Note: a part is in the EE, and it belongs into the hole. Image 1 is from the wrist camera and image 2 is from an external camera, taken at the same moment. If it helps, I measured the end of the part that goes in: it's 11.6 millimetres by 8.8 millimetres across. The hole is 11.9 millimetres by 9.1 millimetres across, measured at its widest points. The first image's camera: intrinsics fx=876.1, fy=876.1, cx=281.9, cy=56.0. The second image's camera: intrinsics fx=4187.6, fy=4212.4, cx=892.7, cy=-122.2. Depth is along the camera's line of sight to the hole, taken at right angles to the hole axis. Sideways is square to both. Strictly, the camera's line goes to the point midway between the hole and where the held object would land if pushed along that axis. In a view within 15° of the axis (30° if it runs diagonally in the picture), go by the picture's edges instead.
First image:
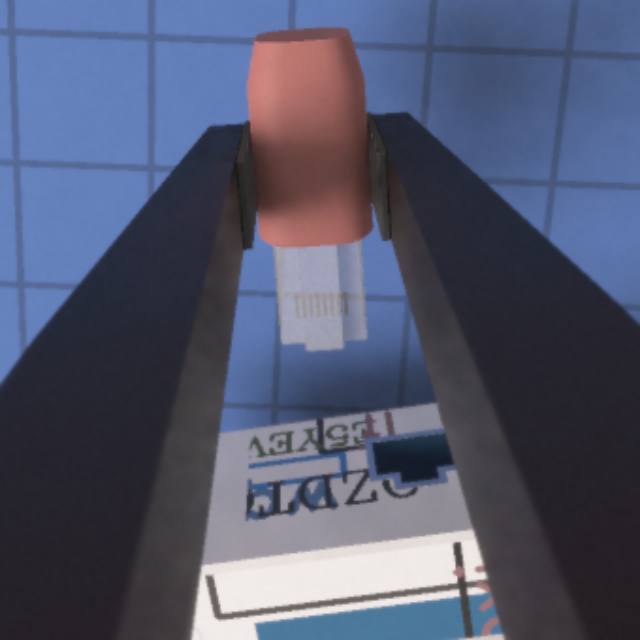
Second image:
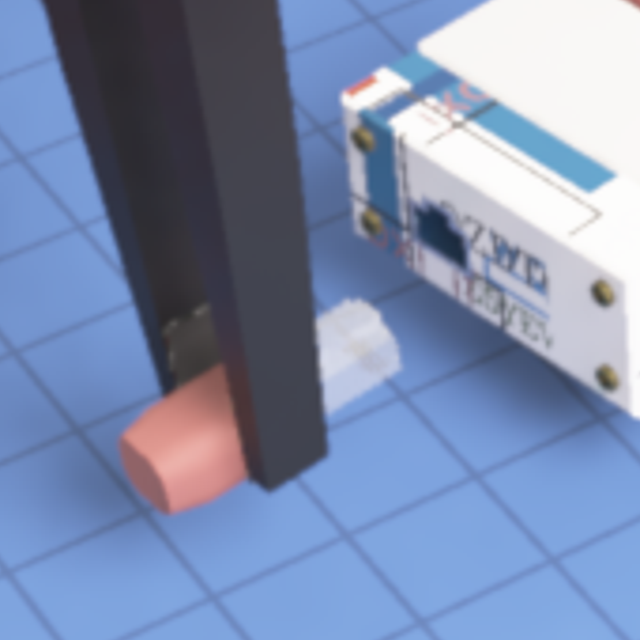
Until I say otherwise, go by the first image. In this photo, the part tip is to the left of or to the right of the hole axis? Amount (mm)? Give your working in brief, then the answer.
Leading end at (323, 331), hole at (414, 453)
Gap along the axis ≈ 22.0 mm
Pushed straight in, it lands at (346, 465)
Its miss has a component of 69.8 px to the left
Scale that way ≈ 6.9 px/mm
Offset = 69.8 / 6.9 = 10.1 mm
Answer: 10.1 mm left

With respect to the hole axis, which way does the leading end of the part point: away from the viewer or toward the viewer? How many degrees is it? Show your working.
Leading end at (323, 331)
30 mm back along its center line: (308, 121)
If it were straight, that would be at (289, 128)
The difference has a component of 5.5 px away from the viewer
At about 2.43 px/mm, that's 5.5 / 2.43 = 2.3 mm
Its rear end leans asin(2.3 / 30) = 4° that way, so its leading end points toward the viewer
Answer: 4° toward

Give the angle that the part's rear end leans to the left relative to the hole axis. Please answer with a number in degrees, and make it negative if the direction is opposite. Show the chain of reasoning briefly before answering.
Leading end at (323, 331)
30 mm back along its center line: (308, 121)
If it were straight, that would be at (289, 128)
The difference has a component of 19.5 px to the right
At about 7.58 px/mm, that's 19.5 / 7.58 = 2.6 mm
Its rear end leans asin(2.6 / 30) = 5° that way, so its leading end points to the left
Answer: -5

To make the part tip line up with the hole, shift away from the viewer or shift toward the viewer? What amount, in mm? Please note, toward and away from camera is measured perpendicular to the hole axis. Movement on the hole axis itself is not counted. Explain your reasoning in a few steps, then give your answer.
The first image: leading end at (323, 331), hole at (414, 453)
The second image: leading end at (375, 333), hole at (440, 237)
Let g be the gap along the axis, d the offset away from the first image's camera, and s the offset to the right in the first image
s ≈ -10.1 mm
In the first image it looks 16.5 mm out along the axis: 0.78 g + 0.63 d + 0.03 s = 16.5
In the second image it looks 6.9 mm across the axis (down is positive): 0.7 d - 0.72 s = 6.9
Solving: g = 22.0 mm, d = -0.5 mm
Answer: 0.5 mm away

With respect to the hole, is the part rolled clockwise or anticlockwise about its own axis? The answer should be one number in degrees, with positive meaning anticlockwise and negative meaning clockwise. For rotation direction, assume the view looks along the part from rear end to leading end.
0
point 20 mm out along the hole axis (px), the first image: (397, 331)
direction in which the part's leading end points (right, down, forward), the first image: [0.07, 0.98, 0.17]
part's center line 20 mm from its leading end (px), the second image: (266, 400)
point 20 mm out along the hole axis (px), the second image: (342, 299)
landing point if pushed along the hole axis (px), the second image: (484, 264)

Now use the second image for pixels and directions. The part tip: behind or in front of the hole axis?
in front

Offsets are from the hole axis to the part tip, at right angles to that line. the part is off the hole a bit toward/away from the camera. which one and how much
toward, 7.3 mm

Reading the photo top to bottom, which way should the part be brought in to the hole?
Toward the top
